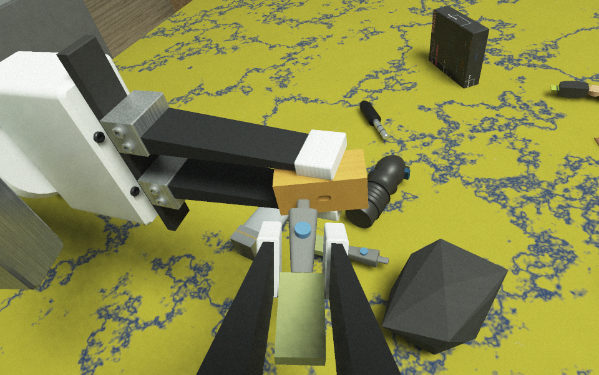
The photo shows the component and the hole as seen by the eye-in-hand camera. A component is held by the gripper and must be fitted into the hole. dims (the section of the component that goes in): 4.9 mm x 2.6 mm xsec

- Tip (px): (303, 201)
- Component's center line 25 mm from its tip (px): (302, 257)
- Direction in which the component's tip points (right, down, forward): [0.02, -0.72, 0.70]
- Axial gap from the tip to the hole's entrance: 0 mm
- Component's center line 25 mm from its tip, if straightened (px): (302, 257)
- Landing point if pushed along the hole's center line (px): (303, 201)
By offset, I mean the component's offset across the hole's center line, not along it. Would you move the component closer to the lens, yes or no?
Yes
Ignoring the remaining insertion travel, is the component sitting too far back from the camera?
Yes.
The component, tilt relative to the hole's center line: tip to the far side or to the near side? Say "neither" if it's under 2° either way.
neither
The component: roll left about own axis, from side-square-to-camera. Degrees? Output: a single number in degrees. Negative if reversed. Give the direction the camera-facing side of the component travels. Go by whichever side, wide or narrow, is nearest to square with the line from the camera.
0
